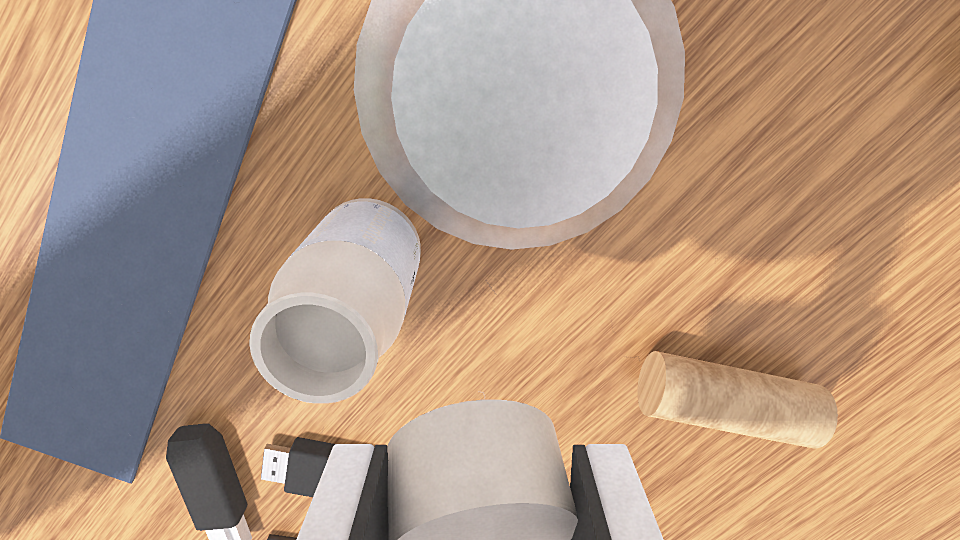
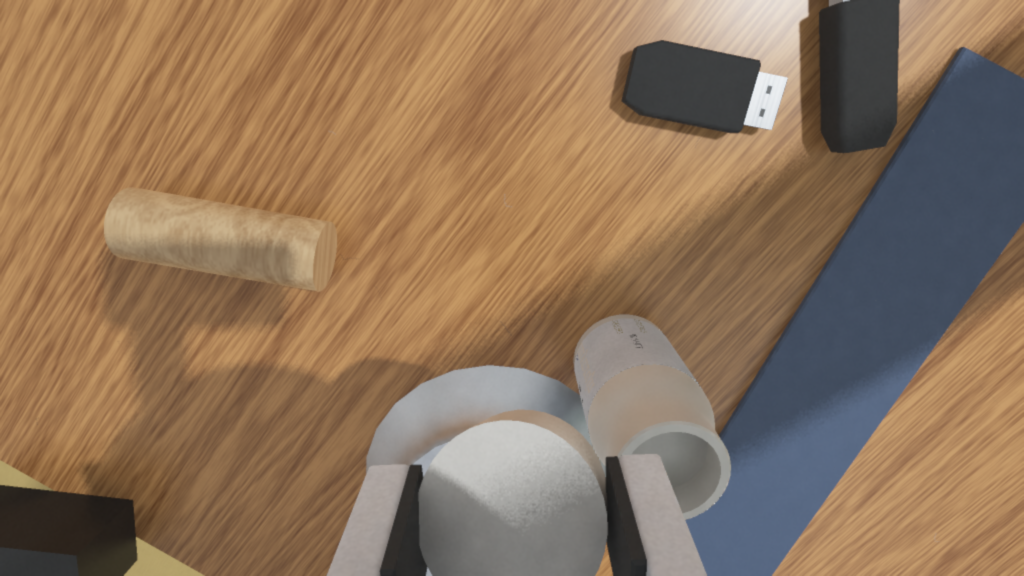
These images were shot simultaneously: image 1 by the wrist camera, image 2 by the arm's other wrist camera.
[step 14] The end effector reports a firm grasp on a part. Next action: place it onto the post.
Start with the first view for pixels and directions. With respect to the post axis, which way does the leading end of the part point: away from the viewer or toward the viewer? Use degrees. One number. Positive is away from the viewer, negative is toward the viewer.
-21

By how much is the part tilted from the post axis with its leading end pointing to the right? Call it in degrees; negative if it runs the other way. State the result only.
-14
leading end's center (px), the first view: (471, 444)
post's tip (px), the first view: (313, 351)
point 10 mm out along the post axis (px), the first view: (298, 379)
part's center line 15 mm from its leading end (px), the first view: (483, 527)
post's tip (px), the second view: (672, 474)
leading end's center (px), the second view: (525, 492)
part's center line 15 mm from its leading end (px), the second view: (511, 515)
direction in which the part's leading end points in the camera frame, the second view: [0.17, 0.11, 0.98]
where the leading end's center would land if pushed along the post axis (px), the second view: (524, 443)
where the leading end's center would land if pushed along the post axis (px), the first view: (472, 391)

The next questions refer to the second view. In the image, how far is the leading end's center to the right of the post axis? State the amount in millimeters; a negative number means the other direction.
-30.2

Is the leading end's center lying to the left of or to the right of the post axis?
left

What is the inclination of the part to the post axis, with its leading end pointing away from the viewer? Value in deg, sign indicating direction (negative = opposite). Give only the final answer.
25

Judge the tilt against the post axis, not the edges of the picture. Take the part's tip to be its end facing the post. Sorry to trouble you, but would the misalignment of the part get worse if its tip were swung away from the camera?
Yes
